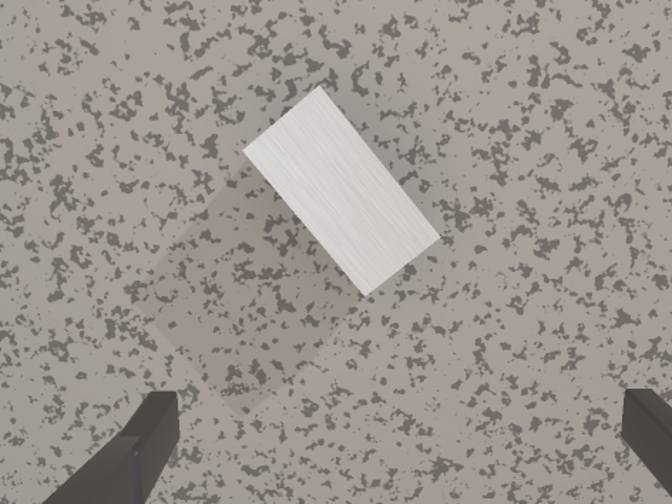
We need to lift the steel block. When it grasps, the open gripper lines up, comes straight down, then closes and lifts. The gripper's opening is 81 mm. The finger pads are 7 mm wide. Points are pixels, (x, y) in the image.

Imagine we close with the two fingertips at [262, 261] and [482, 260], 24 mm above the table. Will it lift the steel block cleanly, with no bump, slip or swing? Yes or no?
No
